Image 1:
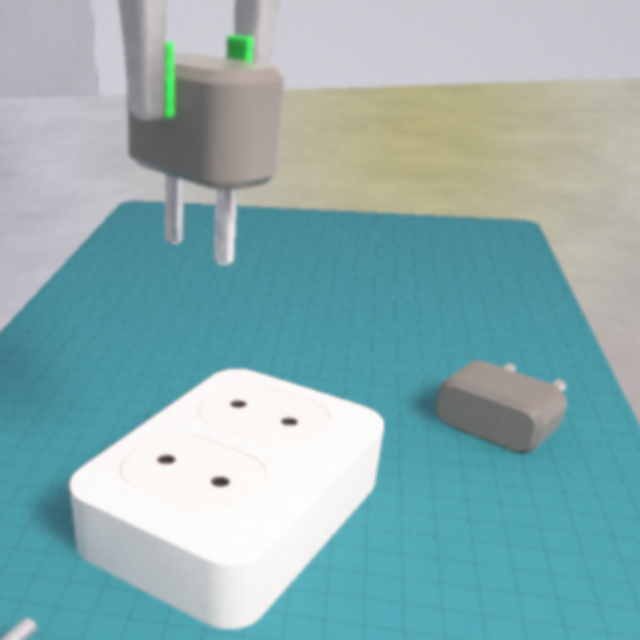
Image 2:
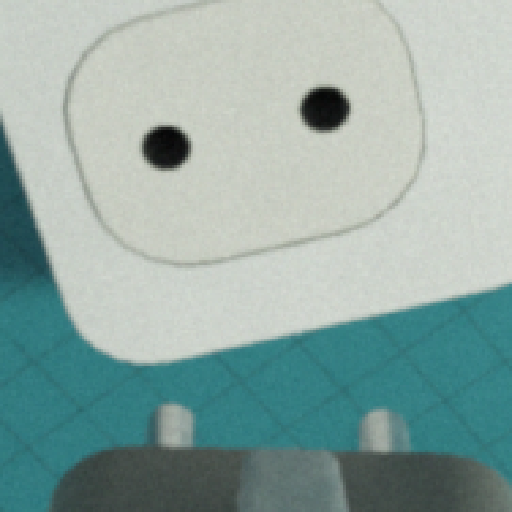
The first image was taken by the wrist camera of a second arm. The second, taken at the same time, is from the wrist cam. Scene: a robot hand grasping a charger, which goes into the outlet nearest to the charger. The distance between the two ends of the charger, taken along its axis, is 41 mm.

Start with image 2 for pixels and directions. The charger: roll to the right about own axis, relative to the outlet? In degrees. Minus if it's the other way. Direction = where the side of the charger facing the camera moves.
+16
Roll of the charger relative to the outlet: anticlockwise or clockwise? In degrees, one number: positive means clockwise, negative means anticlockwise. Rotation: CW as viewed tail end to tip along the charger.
+16
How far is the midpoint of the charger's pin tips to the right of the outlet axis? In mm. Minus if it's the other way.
+1.6
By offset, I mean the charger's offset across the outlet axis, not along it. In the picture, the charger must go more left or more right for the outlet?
More left
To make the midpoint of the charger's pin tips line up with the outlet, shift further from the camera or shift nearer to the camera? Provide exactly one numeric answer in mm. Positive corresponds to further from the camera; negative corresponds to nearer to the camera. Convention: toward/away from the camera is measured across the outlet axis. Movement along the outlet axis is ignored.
+0.4
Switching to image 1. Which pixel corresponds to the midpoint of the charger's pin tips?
(197, 251)
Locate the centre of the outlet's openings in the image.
(192, 470)
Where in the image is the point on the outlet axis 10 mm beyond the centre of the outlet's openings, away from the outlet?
(192, 441)
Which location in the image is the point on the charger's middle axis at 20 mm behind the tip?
(200, 163)
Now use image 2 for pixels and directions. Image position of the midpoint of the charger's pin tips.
(276, 425)
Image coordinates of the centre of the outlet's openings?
(245, 128)
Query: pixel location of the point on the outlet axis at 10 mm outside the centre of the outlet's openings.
(246, 166)
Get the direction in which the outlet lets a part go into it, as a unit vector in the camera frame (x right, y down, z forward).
[0.01, -0.57, 0.82]
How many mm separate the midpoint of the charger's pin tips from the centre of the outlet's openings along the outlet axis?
64.8 mm
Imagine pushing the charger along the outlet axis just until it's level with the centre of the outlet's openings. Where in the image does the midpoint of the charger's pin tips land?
(258, 124)
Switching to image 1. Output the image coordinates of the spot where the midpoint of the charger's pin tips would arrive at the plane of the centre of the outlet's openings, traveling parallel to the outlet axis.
(197, 472)
